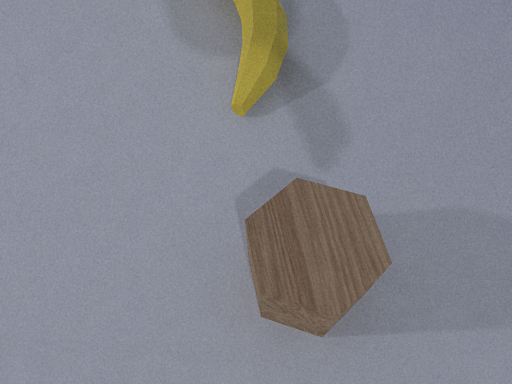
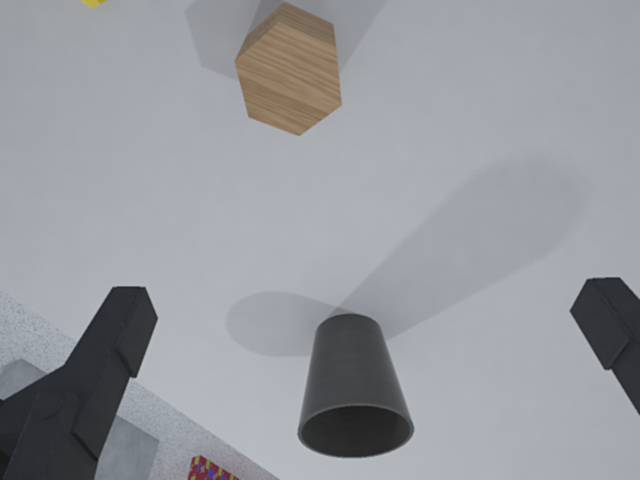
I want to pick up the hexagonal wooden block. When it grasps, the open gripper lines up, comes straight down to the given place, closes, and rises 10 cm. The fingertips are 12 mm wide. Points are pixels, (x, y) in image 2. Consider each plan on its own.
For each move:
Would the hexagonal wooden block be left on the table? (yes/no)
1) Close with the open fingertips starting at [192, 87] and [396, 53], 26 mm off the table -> no
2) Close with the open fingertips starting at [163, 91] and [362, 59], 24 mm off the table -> no
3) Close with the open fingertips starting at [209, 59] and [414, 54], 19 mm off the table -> no
